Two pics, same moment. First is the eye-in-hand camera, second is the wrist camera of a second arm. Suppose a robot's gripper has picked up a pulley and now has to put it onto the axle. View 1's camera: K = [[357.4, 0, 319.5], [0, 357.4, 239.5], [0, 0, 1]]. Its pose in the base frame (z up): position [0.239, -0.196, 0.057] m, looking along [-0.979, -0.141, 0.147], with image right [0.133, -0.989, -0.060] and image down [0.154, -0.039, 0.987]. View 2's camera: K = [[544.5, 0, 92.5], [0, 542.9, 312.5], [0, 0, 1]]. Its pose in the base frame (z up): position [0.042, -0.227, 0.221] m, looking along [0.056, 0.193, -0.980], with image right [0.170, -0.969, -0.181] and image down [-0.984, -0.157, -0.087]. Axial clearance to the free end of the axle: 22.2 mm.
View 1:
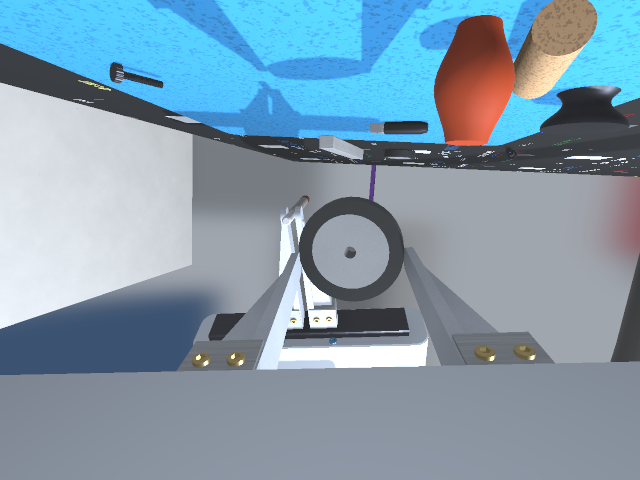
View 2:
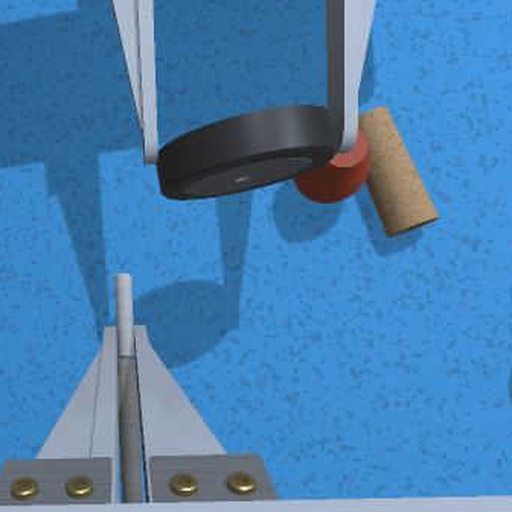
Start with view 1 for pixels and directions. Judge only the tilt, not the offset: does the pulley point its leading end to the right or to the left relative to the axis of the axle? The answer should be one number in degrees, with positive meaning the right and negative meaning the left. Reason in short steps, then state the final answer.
Leading end at [352, 246]
10 mm back along its center line: [349, 252]
If it were straight, that would be at [353, 252]
The difference has a component of 3.4 px to the left
At about 2.46 px/mm, that's 3.4 / 2.46 = 1.4 mm
Its back end leans asin(1.4 / 10) = 8° that way, so its leading end points to the right
Final answer: 8
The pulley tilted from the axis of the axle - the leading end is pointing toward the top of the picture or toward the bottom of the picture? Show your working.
Leading end at [352, 246]
10 mm back along its center line: [349, 252]
If it were straight, that would be at [353, 252]
The difference has a component of 0.6 px toward the bottom of the picture
At about 2.36 px/mm, that's 0.6 / 2.36 = 0.3 mm
Its back end leans asin(0.3 / 10) = 2° that way, so its leading end points toward the top of the picture
Final answer: up
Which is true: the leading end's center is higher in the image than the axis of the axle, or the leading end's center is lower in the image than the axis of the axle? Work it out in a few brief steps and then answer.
Leading end at [352, 246], axle at [286, 221]
Gap along the axis ≈ 22.2 mm
Pushed straight on, it lands at [351, 234]
Its miss has a component of 12.8 px toward the bottom of the picture
Scale that way ≈ 1.98 px/mm
Offset = 12.8 / 1.98 = 6.5 mm
Final answer: lower
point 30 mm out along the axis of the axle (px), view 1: [274, 234]
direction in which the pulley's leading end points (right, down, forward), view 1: [0.20, -0.26, 0.95]
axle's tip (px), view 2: [122, 273]
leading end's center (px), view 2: [245, 178]
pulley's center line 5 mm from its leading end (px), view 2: [242, 159]
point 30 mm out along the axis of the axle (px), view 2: [118, 164]
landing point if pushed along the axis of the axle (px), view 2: [249, 265]
